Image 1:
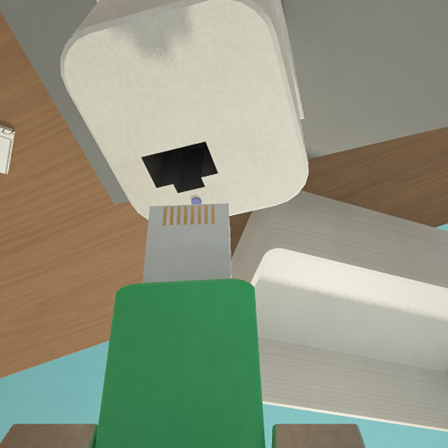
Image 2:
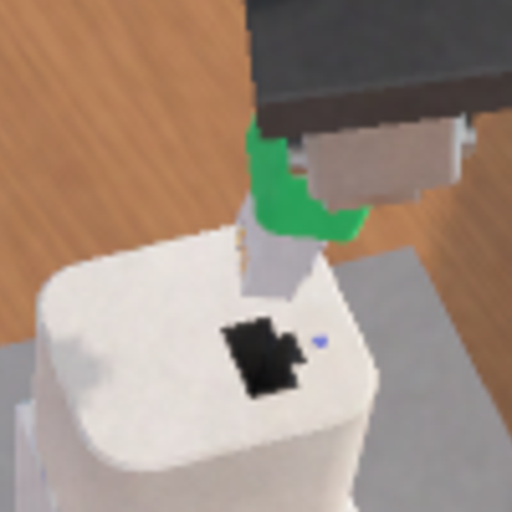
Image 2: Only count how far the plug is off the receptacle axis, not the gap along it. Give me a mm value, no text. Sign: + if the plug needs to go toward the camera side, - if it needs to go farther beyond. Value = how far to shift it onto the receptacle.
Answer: 3.2
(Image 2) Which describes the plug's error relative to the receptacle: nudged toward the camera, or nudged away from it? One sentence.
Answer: It's nudged away from the camera.
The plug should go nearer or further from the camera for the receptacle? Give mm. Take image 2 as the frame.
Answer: Nearer, 3.2 mm.
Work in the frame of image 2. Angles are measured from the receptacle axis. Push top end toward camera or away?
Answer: toward
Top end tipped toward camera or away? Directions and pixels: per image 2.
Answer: away
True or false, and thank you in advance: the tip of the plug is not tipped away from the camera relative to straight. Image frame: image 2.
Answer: True
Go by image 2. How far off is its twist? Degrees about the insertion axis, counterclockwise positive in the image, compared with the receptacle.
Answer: -16
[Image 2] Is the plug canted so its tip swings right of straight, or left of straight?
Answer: Left
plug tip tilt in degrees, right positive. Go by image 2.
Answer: -11
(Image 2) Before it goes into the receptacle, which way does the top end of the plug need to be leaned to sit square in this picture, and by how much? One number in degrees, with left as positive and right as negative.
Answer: 11°
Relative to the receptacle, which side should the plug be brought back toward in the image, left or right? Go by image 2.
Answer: Right
